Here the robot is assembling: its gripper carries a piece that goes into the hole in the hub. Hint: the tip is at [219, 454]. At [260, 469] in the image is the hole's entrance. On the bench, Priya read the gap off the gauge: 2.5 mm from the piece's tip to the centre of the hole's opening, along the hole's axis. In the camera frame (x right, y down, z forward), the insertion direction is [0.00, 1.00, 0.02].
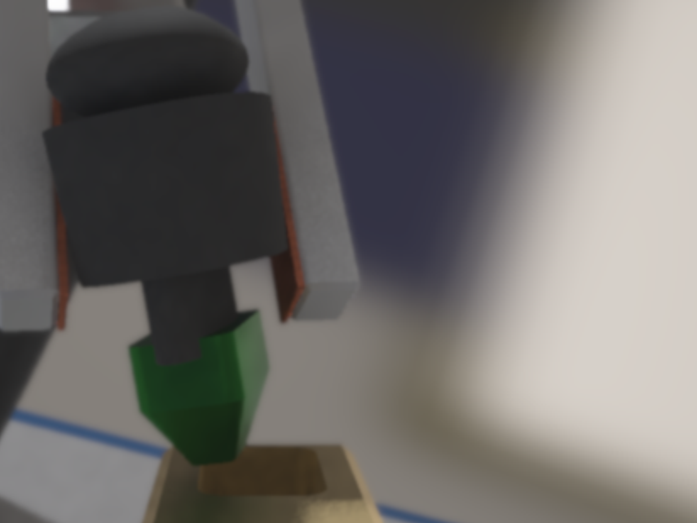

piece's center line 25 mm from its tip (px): [194, 309]
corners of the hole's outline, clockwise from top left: [203, 446], [314, 446], [329, 496], [195, 495]
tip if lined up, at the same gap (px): [260, 454]
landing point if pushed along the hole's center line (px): [219, 469]
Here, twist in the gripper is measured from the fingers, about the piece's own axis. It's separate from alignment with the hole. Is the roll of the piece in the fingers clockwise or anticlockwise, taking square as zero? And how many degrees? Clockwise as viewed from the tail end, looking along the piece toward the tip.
clockwise, 25°
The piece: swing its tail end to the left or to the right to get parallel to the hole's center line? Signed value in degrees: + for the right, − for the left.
10
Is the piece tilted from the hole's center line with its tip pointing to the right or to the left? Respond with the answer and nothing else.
right
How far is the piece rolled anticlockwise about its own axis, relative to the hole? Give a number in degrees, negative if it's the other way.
-12
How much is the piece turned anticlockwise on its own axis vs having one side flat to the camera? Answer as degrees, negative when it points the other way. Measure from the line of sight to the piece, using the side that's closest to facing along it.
-16
